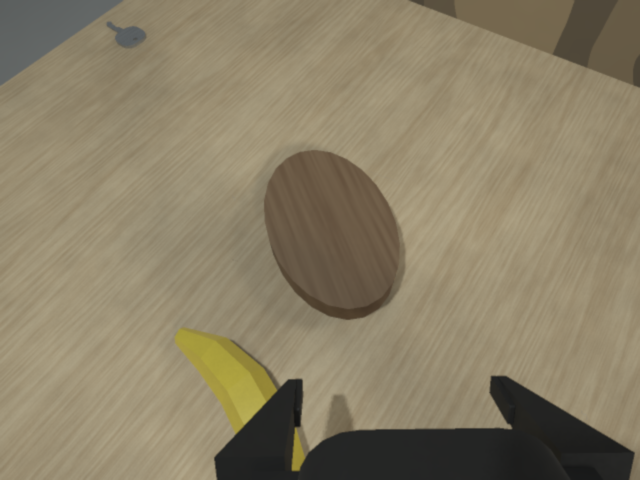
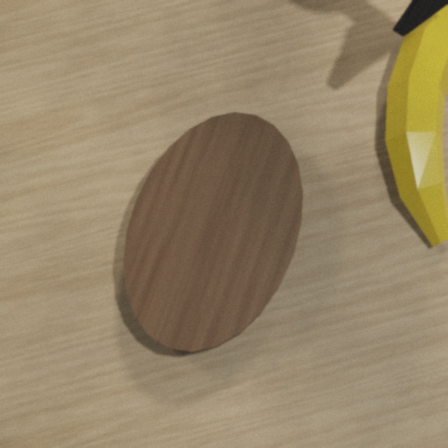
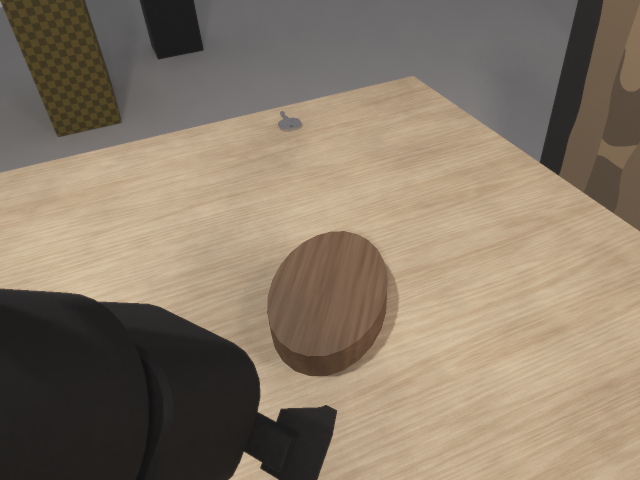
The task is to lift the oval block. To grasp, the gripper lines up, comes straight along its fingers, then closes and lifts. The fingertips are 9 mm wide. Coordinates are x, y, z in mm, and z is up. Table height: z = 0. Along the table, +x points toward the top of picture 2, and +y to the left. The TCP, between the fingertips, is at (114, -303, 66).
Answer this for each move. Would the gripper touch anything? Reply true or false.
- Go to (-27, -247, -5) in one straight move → true
